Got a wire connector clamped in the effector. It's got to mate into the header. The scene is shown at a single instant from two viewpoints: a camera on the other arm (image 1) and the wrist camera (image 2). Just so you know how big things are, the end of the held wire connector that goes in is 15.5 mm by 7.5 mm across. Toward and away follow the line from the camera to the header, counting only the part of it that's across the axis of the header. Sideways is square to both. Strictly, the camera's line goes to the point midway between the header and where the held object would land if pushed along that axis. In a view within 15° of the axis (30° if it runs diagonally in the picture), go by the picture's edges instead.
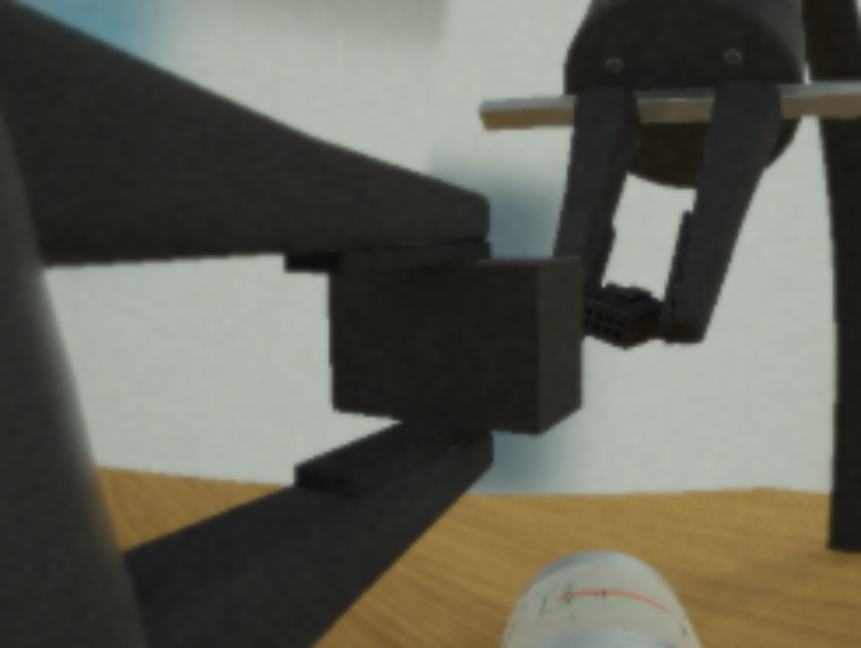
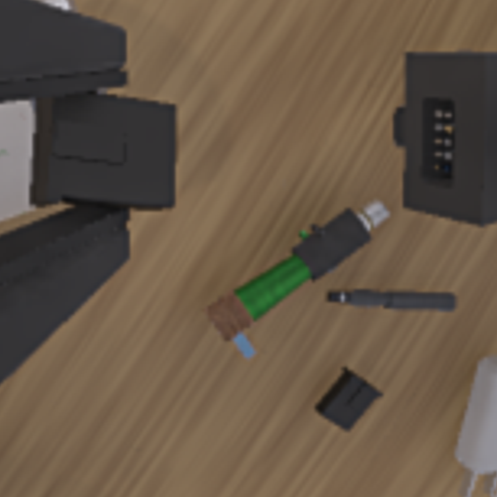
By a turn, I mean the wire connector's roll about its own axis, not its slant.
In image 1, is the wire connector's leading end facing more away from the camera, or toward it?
toward

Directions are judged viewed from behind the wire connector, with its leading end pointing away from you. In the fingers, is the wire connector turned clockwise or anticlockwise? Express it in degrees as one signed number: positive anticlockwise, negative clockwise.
16

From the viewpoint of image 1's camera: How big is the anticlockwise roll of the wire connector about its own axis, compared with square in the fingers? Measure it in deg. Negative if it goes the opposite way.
-16

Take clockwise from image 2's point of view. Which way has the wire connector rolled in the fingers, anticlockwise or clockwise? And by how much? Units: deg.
anticlockwise, 16 degrees

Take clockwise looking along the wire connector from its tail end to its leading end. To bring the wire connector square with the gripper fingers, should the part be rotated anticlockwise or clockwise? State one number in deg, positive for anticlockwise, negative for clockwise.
-16
